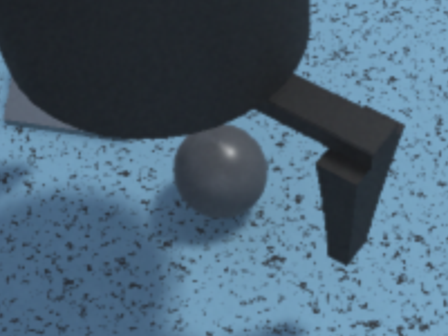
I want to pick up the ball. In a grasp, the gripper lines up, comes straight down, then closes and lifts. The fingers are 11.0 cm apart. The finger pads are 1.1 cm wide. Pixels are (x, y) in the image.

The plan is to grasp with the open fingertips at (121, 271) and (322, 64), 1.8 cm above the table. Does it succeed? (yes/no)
yes
